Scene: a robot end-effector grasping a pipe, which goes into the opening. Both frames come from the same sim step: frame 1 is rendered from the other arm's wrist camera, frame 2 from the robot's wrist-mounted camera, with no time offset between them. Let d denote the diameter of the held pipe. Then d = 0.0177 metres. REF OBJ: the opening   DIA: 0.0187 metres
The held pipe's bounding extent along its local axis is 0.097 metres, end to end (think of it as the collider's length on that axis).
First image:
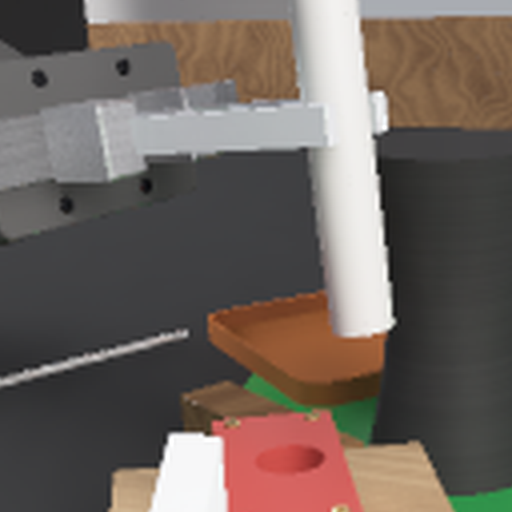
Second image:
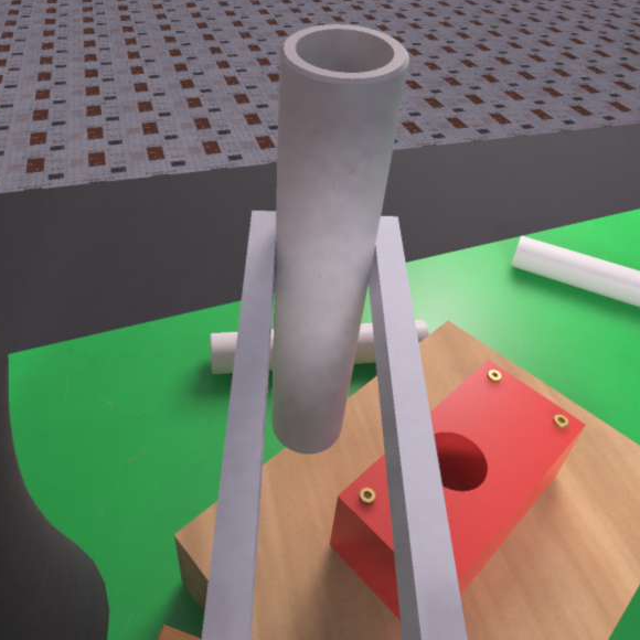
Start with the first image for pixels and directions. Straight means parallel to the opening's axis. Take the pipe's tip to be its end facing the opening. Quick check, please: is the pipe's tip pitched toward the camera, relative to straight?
Yes
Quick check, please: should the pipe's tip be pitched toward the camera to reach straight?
No
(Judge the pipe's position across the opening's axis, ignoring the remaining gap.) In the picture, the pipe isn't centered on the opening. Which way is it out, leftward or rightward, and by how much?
Rightward, 21.8 mm
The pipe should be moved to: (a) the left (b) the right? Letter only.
a
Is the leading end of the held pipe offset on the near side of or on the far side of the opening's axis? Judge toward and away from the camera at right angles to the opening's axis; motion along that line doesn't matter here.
Far side
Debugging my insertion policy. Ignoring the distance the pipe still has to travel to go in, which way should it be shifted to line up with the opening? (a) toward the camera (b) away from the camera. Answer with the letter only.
a
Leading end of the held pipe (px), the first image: (362, 328)
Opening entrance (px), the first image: (290, 459)
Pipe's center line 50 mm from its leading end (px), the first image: (340, 147)
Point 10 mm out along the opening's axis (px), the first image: (287, 424)
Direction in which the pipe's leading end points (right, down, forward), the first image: [0.12, 0.92, 0.39]
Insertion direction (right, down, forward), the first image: [0.04, 0.90, 0.44]
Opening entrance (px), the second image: (453, 460)
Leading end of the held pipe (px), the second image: (306, 420)
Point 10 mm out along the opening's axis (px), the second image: (461, 439)
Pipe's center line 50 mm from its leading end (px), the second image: (320, 284)
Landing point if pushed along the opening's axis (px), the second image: (302, 472)
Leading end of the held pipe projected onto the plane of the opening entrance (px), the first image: (365, 403)
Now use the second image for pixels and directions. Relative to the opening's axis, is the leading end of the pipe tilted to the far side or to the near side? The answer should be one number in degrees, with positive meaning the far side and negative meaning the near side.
+6
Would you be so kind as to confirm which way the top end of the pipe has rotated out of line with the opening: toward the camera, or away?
Toward
